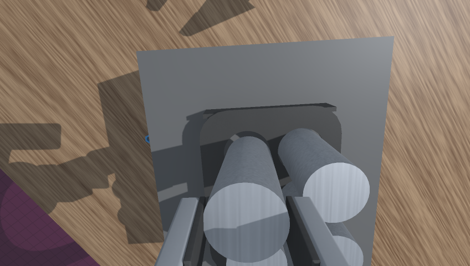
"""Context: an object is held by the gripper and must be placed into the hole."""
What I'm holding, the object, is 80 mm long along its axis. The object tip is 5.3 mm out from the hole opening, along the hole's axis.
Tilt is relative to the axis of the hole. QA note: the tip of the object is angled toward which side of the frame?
Right
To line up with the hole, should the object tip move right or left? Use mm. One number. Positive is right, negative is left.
-0.5
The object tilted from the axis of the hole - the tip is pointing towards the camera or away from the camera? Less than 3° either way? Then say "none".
away
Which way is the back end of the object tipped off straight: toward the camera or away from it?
The back end is tipped toward the camera.
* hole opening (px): (247, 153)
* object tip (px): (248, 158)
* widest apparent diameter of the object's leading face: 45 px
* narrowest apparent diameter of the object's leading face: 43 px
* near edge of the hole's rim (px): (243, 131)
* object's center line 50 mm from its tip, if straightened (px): (254, 196)
